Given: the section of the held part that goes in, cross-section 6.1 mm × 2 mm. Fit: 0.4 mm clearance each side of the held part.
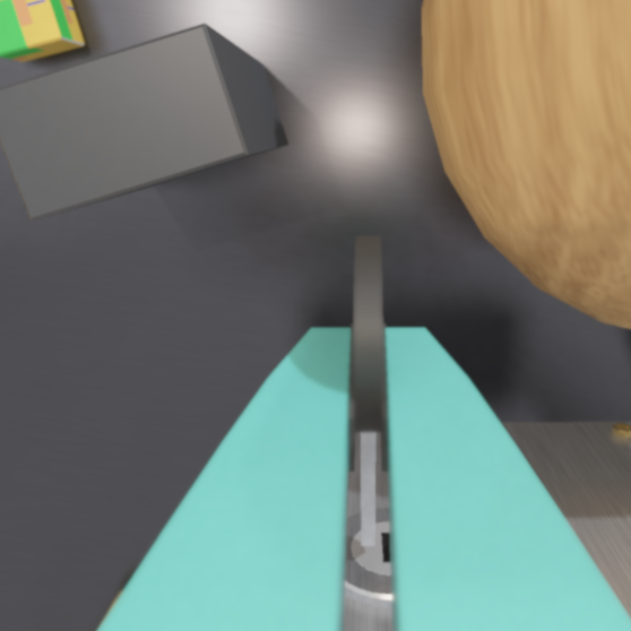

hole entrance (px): [391, 546]
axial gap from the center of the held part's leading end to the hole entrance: 2.0 mm
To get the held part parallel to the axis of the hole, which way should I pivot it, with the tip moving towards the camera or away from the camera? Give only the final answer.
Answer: towards
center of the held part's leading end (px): [368, 540]
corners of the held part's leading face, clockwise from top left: [361, 535], [374, 535], [374, 546], [361, 546]
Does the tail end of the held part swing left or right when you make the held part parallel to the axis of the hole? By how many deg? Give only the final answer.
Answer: 0°
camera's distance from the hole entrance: 10.6 cm
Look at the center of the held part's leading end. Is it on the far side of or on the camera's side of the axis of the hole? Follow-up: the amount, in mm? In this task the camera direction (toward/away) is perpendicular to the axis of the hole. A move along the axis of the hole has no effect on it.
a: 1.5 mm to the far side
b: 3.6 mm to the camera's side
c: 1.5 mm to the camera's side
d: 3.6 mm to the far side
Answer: c
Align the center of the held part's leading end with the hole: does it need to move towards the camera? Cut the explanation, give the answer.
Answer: no
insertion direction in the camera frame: [0.00, 0.99, 0.16]
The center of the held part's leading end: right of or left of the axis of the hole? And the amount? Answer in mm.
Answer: 3.5 mm left
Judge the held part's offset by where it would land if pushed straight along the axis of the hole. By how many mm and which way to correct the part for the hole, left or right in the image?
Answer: 3.5 mm right
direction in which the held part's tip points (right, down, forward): [0.00, 0.89, 0.45]
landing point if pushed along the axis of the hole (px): [368, 552]
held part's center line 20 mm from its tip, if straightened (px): [368, 414]
